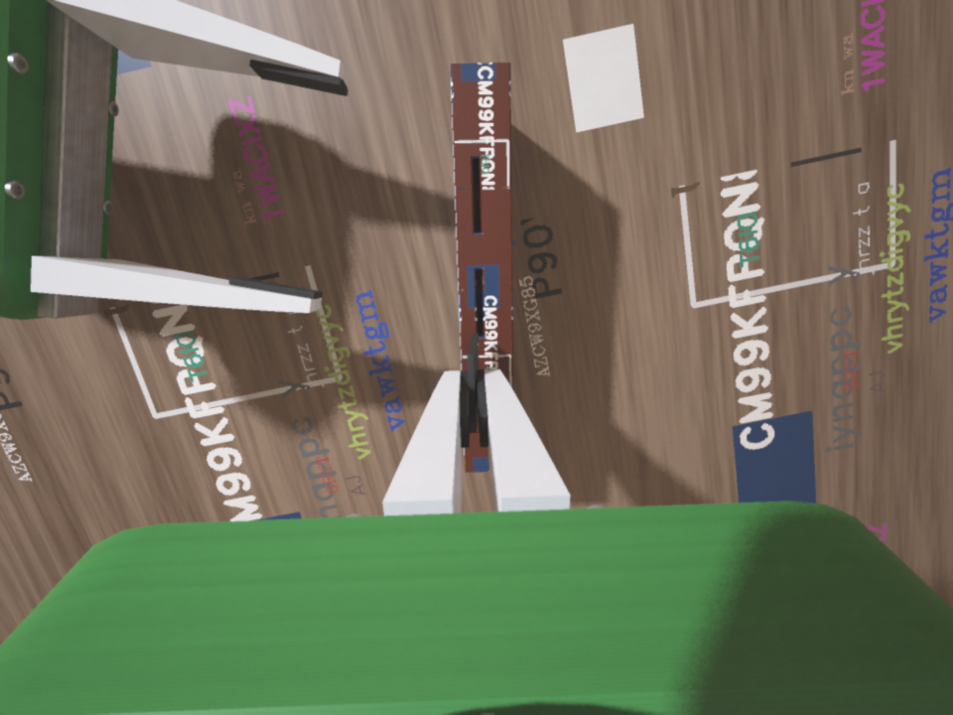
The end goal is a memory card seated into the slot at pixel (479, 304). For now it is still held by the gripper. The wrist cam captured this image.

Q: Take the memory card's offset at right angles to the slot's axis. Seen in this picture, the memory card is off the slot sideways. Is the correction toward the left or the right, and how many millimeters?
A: Toward the right, 1.4 mm
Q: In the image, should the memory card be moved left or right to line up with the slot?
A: Right
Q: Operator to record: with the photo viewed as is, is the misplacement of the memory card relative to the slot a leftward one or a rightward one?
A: Leftward
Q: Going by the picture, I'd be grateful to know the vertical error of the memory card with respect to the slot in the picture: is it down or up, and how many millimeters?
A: Down, 20.9 mm
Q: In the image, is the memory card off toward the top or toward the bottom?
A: Bottom
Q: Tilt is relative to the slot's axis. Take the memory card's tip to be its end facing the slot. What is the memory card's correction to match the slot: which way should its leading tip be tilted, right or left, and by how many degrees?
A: Left, 3 degrees
